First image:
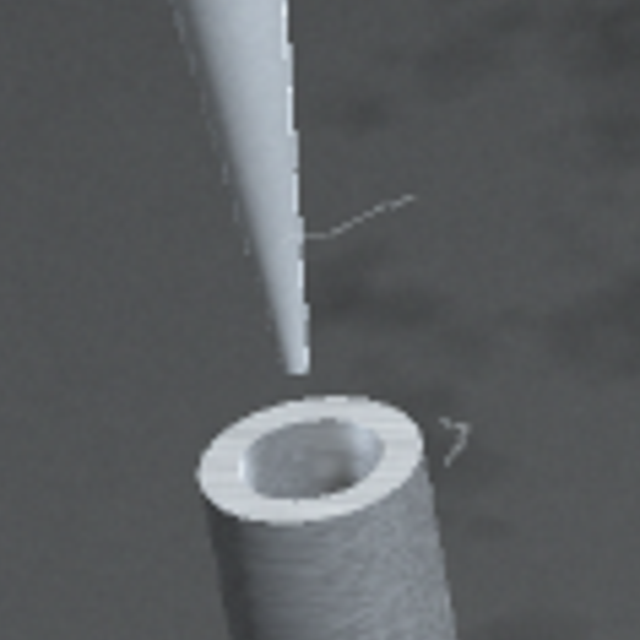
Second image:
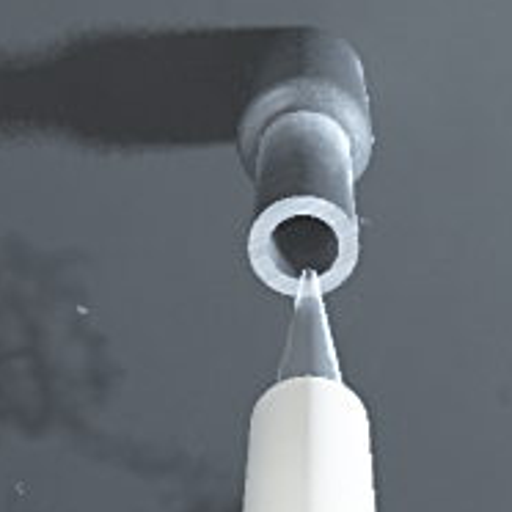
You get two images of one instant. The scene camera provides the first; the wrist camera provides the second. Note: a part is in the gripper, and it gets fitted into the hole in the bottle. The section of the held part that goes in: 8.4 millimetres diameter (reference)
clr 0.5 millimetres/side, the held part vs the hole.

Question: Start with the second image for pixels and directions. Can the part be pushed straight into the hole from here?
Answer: Not yet. Move the part 0.001 m left. Then slide it straight in.
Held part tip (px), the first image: [296, 368]
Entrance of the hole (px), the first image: [310, 459]
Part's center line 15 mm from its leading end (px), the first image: [259, 168]
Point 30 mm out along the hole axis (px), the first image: [237, 61]
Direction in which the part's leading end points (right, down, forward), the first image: [0.11, 0.83, 0.54]
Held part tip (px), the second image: [309, 274]
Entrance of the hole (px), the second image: [303, 247]
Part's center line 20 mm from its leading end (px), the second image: [308, 352]
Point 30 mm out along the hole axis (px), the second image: [302, 361]
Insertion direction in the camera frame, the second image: [0.00, -0.35, 0.94]
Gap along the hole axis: 0.008 m
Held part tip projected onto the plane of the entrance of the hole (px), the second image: [309, 249]
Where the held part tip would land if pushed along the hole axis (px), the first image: [313, 465]
